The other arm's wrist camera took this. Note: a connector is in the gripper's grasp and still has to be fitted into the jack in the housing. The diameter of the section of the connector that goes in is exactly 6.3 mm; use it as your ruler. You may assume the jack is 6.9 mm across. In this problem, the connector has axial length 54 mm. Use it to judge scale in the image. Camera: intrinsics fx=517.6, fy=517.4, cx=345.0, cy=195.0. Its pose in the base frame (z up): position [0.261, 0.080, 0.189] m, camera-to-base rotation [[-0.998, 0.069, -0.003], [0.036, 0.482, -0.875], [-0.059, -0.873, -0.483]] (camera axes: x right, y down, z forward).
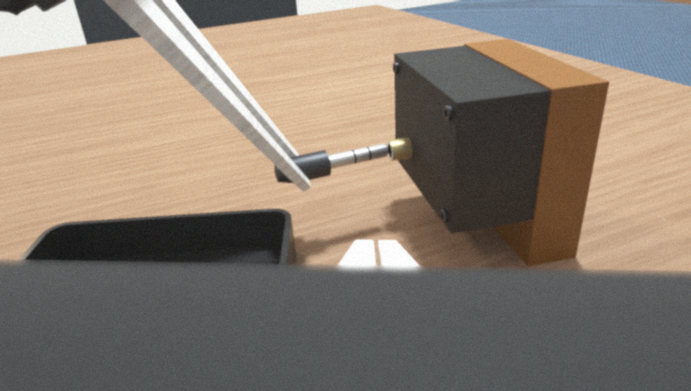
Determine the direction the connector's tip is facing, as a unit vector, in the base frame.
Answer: [-0.94, -0.33, 0.00]
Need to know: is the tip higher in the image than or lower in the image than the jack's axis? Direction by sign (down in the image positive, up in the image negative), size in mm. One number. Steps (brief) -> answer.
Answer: Tip at [386, 149], jack at [390, 150]
Gap along the axis ≈ 1.8 mm
Pushed straight in, it lands at [389, 149]
Its miss has a component of 1.3 px up in the image
Scale that way ≈ 2.12 px/mm
Offset = 1.3 / 2.12 = 0.6 mm
So: -0.6
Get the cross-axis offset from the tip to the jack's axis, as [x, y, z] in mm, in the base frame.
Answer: [0.0, 0.0, -0.7]
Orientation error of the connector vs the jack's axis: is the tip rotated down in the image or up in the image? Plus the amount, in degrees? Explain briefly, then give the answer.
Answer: Tip at [386, 149]
50 mm back along its center line: [284, 172]
If it were straight, that would be at [281, 164]
The difference has a component of 7.5 px down in the image
At about 2.22 px/mm, that's 7.5 / 2.22 = 3.4 mm
Its tail end leans asin(3.4 / 50) = 4° that way, so its tip points up in the image
So: Up, 4°
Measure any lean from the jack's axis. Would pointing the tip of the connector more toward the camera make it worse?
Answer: No
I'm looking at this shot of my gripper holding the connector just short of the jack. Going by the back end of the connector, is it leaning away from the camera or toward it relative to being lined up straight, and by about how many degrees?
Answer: Toward the camera, 8°
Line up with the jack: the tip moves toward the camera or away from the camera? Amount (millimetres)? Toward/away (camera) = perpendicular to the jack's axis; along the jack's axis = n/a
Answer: Away, 0.3 mm
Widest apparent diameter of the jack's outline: 14 px
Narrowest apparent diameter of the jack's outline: 4 px
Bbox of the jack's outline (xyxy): [388, 143, 392, 157]
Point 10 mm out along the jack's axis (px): [369, 153]
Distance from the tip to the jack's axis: 0.7 mm
